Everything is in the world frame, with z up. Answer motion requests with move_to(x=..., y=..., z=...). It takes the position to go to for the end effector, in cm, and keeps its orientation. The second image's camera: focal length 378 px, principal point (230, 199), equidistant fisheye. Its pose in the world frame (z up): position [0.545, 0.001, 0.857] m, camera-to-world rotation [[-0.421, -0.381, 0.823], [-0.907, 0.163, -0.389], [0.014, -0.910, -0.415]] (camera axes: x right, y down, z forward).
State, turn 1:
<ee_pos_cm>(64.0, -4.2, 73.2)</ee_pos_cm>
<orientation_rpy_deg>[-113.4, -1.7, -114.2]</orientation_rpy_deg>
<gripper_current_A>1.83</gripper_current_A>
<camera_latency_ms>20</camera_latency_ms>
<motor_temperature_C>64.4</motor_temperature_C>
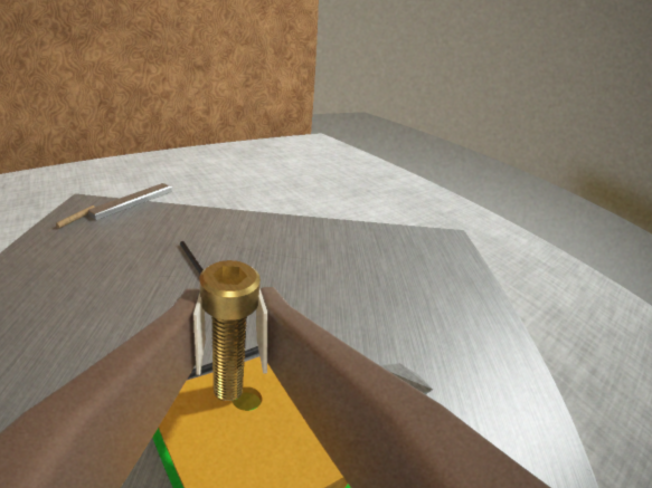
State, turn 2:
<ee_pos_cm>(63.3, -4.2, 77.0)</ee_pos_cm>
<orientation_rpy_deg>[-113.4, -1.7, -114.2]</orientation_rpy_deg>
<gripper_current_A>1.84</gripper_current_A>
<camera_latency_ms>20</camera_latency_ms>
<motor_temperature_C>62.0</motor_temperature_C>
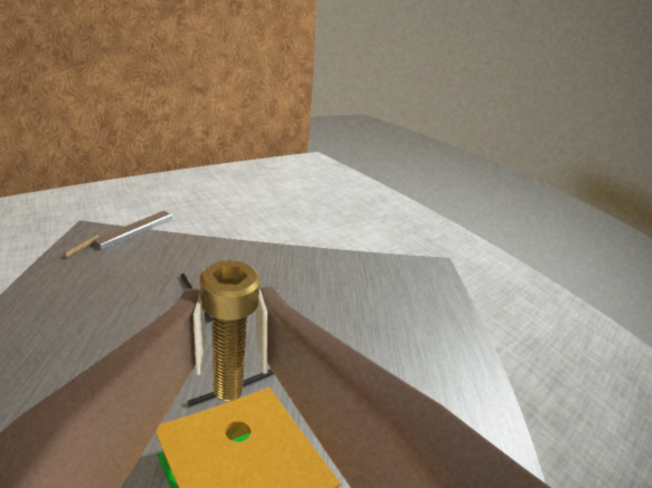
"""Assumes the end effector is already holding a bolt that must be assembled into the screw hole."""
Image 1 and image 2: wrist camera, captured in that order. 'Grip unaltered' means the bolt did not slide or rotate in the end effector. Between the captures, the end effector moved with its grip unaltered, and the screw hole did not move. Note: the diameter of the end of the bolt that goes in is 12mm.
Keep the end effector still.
move_to(x=63.3, y=-4.2, z=77.0)
